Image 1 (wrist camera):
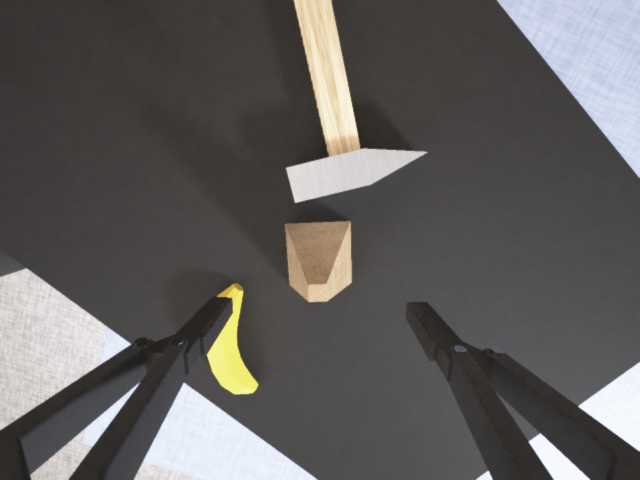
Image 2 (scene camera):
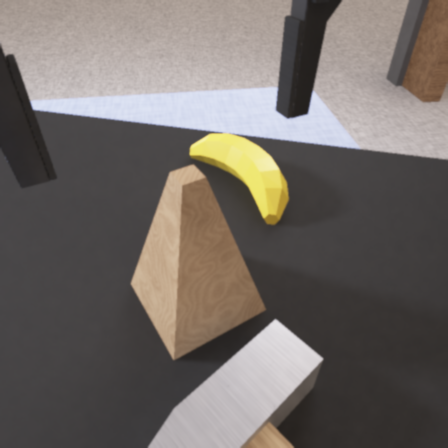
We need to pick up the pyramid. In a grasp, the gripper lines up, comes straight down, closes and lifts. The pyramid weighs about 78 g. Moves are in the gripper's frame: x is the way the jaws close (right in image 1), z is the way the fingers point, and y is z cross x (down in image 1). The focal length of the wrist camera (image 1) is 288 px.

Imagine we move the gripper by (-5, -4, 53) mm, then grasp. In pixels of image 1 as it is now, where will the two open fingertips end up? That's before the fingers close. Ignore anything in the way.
(247, 267) and (379, 270)

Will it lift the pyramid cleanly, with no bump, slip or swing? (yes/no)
yes
